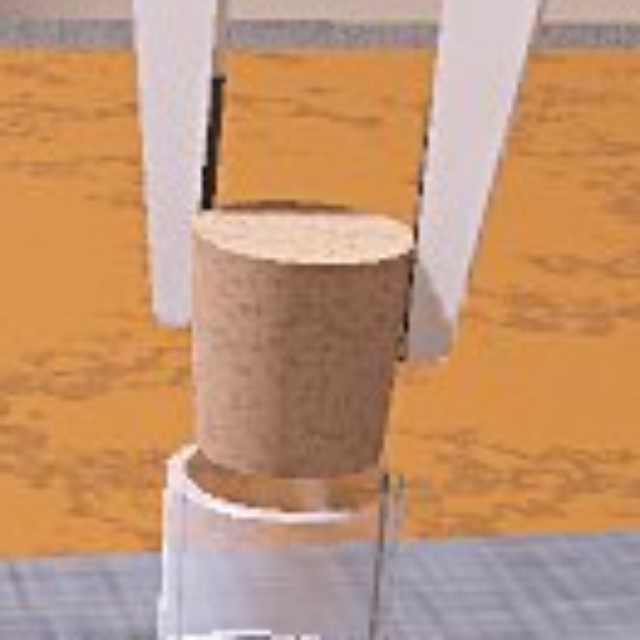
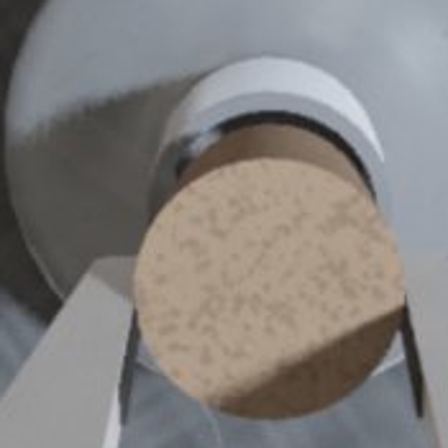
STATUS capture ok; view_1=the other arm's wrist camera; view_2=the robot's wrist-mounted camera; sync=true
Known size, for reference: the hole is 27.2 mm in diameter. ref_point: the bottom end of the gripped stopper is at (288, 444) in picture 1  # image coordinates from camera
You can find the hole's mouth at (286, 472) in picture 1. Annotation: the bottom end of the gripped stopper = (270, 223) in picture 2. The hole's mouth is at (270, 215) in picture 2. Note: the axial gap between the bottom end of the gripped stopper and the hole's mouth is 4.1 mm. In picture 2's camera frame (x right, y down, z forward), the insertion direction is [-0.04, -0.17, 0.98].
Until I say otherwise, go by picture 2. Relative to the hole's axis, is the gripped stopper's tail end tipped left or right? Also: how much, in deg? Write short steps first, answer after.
Leading end at (270, 223)
20 mm back along its center line: (270, 267)
If it were straight, that would be at (271, 267)
The difference has a component of 1.1 px left
At about 9.03 px/mm, that's 1.1 / 9.03 = 0.1 mm
Its tail end leans asin(0.1 / 20) = 0° that way
Answer: 0 degrees
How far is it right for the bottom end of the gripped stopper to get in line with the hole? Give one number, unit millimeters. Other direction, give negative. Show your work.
Leading end at (270, 223), hole at (270, 215)
Gap along the axis ≈ 4.1 mm
Pushed straight in, it lands at (270, 215)
Its miss has a component of 0.2 px left
Scale that way ≈ 7.94 px/mm
Offset = 0.2 / 7.94 = 0.0 mm
Answer: 0.0
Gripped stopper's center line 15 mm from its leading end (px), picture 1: (296, 337)
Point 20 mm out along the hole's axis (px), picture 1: (295, 330)
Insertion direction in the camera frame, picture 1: [-0.06, 0.93, 0.37]
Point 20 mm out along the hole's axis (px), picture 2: (271, 257)
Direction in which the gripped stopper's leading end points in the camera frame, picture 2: [-0.03, -0.17, 0.98]
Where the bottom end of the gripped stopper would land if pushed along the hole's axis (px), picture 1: (286, 472)
